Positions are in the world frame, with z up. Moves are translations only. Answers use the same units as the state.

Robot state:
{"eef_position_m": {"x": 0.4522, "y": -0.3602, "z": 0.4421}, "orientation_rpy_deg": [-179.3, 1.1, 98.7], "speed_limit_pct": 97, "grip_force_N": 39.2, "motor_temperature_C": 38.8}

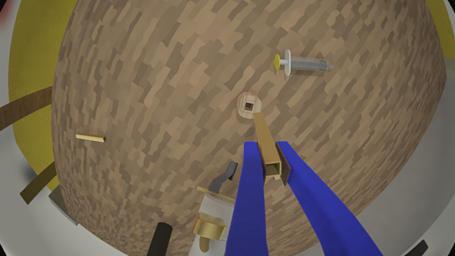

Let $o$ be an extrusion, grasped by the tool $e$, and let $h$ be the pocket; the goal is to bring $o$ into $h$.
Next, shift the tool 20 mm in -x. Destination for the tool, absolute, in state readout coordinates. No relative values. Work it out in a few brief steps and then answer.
Now at {"x": 0.4522, "y": -0.3602, "z": 0.4421}
Move by {"x": -0.0200, "y": 0.0000, "z": 0.0000}
x: 0.4522 - 0.0200 = 0.4322
y: -0.3602 + 0.0000 = -0.3602
z: 0.4421 + 0.0000 = 0.4421
Final answer: {"x": 0.4322, "y": -0.3602, "z": 0.4421}
